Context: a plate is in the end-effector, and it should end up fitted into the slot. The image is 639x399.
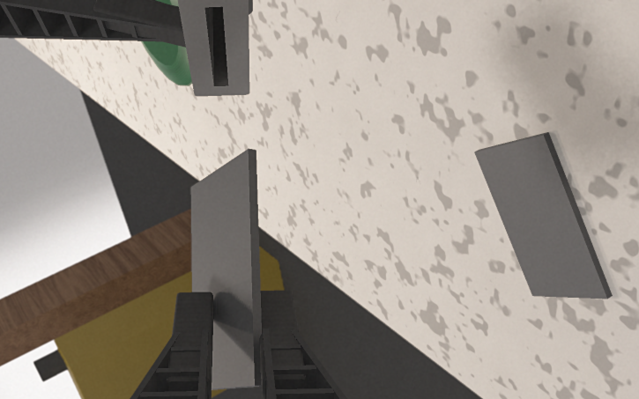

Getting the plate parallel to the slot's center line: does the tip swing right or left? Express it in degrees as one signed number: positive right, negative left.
0
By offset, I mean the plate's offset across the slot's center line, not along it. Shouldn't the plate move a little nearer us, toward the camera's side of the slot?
Yes
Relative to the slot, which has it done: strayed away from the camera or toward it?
away
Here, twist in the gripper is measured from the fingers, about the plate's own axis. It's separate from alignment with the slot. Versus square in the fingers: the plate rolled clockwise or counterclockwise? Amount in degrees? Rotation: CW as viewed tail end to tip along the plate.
clockwise, 28°
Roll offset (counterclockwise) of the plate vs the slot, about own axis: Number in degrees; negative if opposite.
-29
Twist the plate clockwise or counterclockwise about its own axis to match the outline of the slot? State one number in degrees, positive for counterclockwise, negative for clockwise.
29
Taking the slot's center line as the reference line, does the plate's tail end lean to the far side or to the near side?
far side
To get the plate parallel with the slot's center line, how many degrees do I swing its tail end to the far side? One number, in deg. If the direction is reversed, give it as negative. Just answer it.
-2
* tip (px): [221, 169]
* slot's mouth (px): [217, 50]
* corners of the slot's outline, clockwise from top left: [204, 7], [222, 6], [228, 85], [213, 86]
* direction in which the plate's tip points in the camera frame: [-0.02, -0.98, 0.19]
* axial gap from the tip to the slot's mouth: 18.5 mm
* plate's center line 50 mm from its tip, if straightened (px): [224, 353]
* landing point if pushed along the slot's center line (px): [220, 106]
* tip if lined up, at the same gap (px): [219, 122]
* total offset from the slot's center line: 30.2 mm
